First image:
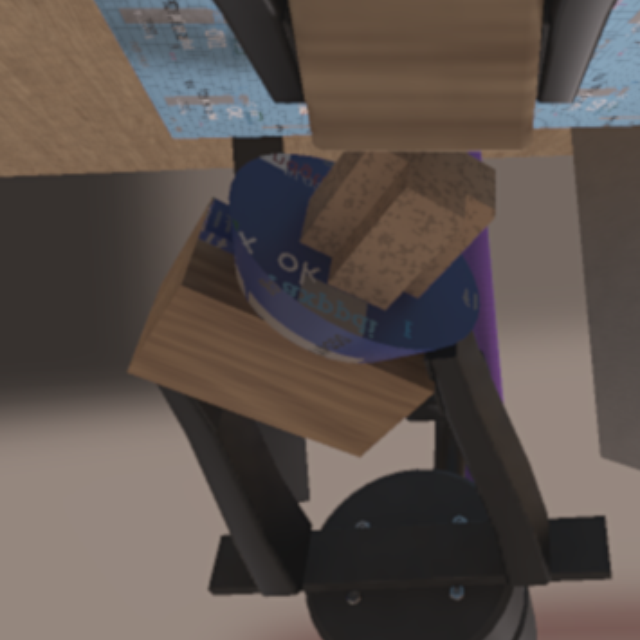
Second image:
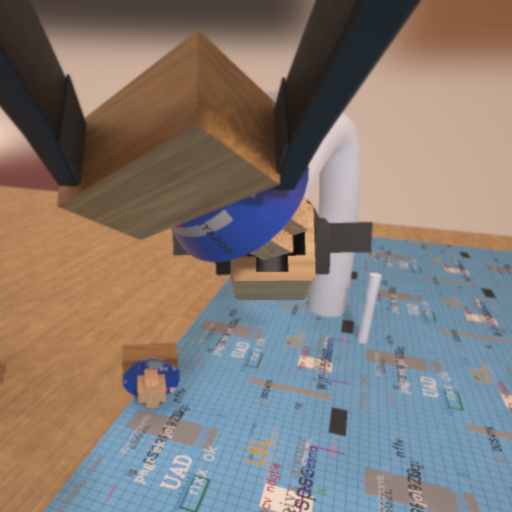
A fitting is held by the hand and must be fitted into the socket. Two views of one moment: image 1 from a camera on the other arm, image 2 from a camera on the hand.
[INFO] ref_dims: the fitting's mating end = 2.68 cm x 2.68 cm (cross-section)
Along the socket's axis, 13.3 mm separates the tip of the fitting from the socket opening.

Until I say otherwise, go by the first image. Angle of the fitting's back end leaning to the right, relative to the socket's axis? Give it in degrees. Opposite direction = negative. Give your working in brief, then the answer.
Tip at (439, 157)
50 mm back along its center line: (315, 307)
If it were straight, that would be at (443, 336)
The difference has a component of 125.6 px to the left
At about 4.46 px/mm, that's 125.6 / 4.46 = 28.2 mm
Its back end leans asin(28.2 / 50) = 34° that way, so its tip points to the right
Answer: -34
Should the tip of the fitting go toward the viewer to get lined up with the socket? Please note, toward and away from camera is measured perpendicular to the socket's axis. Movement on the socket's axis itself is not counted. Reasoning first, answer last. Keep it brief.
The first image: tip at (439, 157), socket at (425, 90)
The second image: tip at (278, 225), socket at (272, 241)
Let g be the gap along the axis, d the offset away from the first image's camera, and s the offset to the right in the first image
s ≈ 2.2 mm
In the first image it looks 11.9 mm out along the axis: 0.84 g - 0.53 d = 11.9
In the second image it looks 6.3 mm out along the axis: 0.4 g - 0.92 d = 6.3
Solving: g = 13.6 mm, d = -0.9 mm
Answer: no
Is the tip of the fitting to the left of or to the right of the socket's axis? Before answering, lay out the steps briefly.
Tip at (439, 157), socket at (425, 90)
Gap along the axis ≈ 13.3 mm
Pushed straight in, it lands at (438, 93)
Its miss has a component of 12.6 px to the right
Scale that way ≈ 5.86 px/mm
Offset = 12.6 / 5.86 = 2.2 mm
Answer: right
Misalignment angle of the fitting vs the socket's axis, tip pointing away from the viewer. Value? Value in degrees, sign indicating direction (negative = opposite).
-3
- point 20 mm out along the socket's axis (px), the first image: (428, 183)
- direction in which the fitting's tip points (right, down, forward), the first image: [0.56, -0.55, -0.62]
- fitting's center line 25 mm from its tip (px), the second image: (239, 202)
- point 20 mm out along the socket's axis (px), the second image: (273, 220)
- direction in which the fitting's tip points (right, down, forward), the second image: [0.69, 0.21, 0.70]
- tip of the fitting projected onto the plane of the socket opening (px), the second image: (277, 239)
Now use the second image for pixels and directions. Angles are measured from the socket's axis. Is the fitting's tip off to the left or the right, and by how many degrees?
The right, 34°
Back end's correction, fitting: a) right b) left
a
